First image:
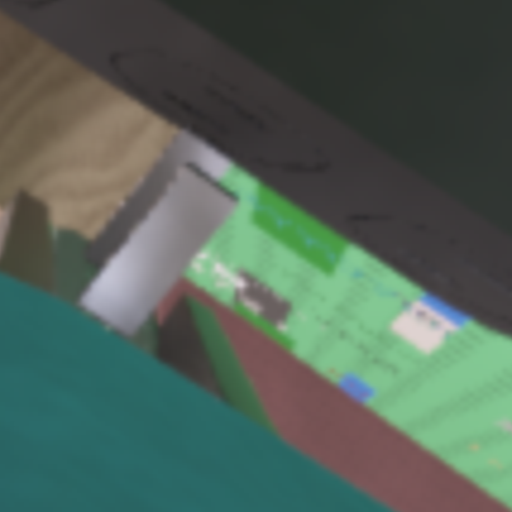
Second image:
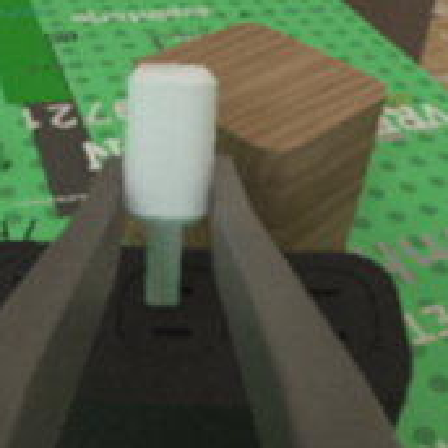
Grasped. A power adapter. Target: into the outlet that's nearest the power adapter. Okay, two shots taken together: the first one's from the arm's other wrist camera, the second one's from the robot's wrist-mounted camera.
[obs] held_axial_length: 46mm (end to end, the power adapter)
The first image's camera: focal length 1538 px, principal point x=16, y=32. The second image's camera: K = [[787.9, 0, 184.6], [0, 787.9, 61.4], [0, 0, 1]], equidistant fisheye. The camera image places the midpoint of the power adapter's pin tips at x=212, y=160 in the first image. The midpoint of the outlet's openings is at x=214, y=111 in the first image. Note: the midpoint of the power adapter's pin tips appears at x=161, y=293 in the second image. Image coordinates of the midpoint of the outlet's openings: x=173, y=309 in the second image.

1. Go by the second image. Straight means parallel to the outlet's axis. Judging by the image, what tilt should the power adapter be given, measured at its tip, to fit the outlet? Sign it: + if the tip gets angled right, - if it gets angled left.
3.5°

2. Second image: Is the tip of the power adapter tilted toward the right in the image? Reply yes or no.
no

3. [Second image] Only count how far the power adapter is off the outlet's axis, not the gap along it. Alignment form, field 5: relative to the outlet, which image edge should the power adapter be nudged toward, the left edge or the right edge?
Right edge

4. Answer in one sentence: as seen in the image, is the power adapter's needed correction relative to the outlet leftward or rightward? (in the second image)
Its needed correction is rightward.

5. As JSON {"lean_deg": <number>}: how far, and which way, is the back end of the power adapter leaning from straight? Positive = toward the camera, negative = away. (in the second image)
{"lean_deg": -23.6}

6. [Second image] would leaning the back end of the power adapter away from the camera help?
no
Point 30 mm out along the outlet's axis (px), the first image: x=60, y=369
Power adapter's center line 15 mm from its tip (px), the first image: x=123, y=270
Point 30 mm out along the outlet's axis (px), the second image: x=172, y=194
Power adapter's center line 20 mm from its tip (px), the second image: x=166, y=199
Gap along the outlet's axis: 4.4 mm
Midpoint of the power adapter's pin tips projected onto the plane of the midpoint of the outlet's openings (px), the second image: x=162, y=308
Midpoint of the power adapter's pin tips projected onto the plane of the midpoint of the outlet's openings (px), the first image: x=234, y=123

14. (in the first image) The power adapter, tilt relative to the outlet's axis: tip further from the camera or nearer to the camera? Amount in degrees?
22.6° nearer

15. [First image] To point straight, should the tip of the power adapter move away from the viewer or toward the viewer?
away
